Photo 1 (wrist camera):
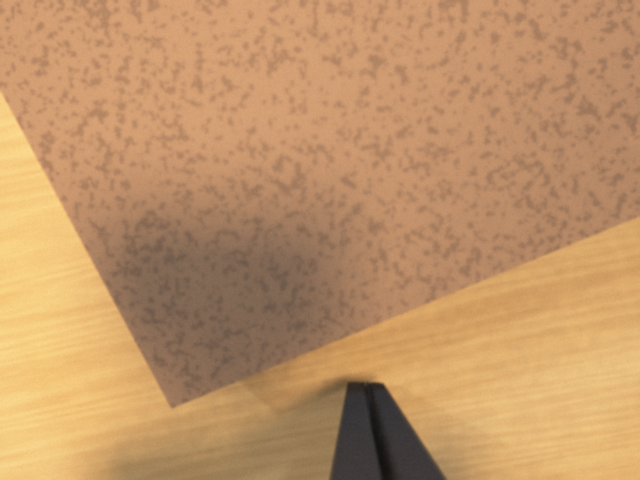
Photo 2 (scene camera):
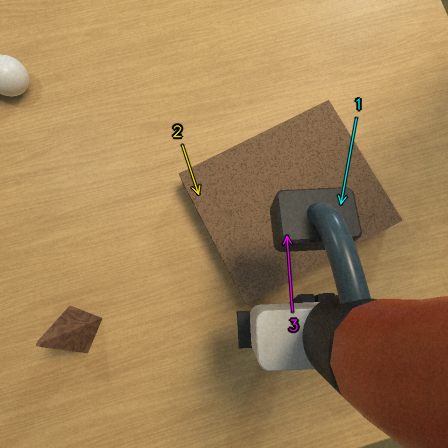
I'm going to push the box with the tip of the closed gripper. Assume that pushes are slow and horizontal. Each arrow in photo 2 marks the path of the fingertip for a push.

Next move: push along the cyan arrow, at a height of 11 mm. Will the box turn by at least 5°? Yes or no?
Yes
